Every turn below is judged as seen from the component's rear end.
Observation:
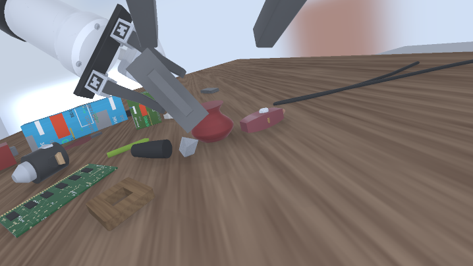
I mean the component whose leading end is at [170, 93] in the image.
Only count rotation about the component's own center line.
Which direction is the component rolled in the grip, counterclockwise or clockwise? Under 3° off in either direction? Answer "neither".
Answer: Counterclockwise
